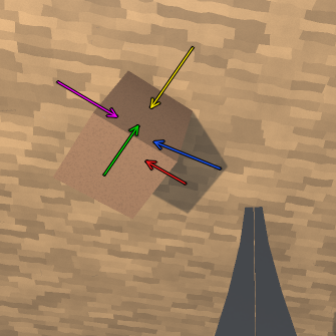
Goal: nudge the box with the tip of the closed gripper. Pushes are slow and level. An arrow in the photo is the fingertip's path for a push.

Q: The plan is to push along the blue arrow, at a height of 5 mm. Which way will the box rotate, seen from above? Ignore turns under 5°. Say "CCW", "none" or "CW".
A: CW
